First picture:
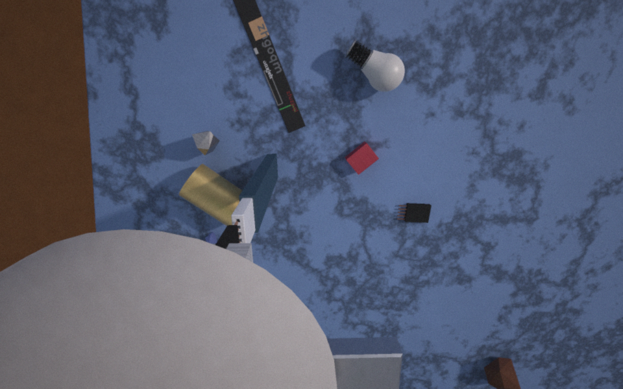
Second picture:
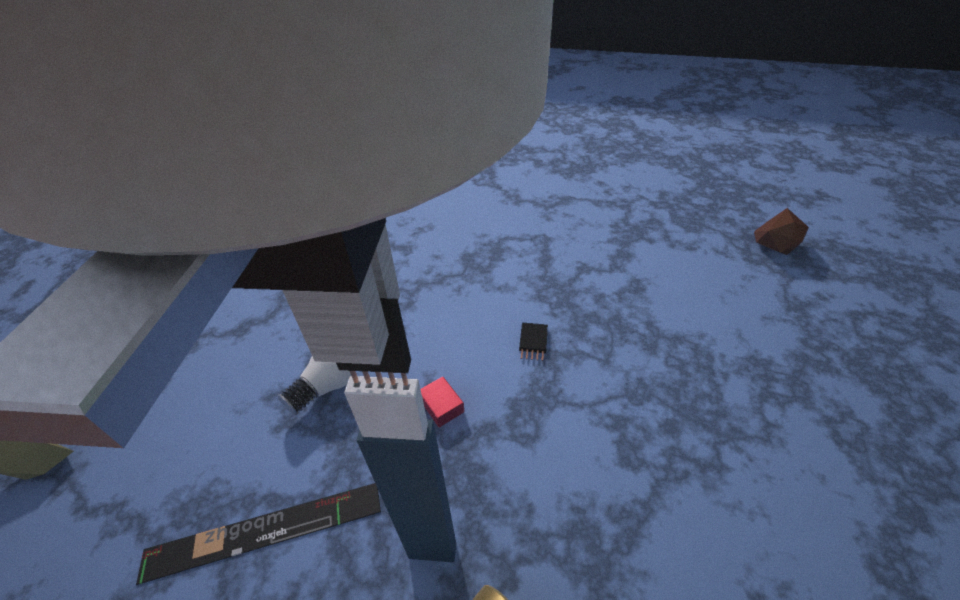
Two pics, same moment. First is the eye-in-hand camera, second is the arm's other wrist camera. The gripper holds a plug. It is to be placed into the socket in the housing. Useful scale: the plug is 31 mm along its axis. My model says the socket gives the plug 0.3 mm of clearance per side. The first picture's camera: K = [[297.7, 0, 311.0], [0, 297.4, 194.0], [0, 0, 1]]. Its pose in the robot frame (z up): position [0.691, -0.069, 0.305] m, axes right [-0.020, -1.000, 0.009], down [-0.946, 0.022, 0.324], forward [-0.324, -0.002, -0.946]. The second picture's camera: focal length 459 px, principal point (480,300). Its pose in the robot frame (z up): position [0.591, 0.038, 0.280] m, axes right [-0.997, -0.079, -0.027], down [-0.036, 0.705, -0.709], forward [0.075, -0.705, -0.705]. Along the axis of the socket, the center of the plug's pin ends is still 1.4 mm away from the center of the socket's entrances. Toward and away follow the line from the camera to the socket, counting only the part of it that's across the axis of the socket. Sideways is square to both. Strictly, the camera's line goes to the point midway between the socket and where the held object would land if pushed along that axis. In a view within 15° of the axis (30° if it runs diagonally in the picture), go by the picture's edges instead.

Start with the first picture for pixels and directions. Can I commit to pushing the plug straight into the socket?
Yes. It's lined up and straight, so guide it straight in.
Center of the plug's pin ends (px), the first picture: (238,235)
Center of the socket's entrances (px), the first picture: (239,234)
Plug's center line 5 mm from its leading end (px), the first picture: (236,240)
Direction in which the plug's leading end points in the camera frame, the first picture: [-0.01, -0.32, 0.95]
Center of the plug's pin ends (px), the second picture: (381,382)
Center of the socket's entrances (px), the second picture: (381,385)
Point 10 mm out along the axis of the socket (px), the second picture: (374,363)
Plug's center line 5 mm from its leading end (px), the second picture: (377,371)
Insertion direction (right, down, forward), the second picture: [0.03, 0.71, 0.71]
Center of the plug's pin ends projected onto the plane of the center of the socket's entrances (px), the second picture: (382,385)
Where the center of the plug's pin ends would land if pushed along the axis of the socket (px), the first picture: (239,234)
